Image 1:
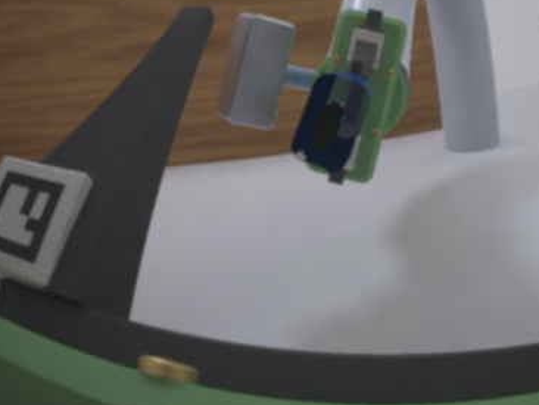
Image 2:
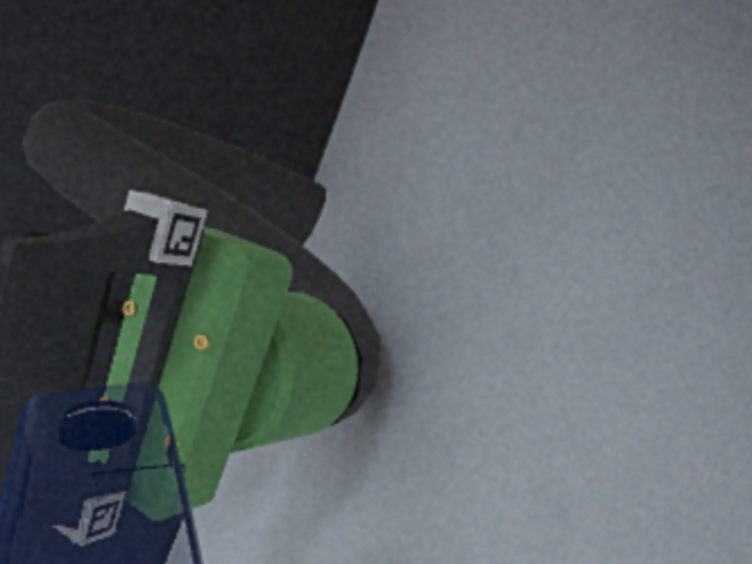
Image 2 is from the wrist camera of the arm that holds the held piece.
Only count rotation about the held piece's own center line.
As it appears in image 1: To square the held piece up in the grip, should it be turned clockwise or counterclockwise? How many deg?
Counterclockwise, 7°

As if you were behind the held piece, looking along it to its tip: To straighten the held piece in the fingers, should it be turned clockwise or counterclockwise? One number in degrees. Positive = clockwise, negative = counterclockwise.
7

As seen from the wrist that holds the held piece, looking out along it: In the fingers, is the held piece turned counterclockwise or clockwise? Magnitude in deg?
Counterclockwise, 7°

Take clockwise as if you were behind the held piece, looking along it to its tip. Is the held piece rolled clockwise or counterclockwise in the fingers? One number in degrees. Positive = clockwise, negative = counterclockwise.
-7
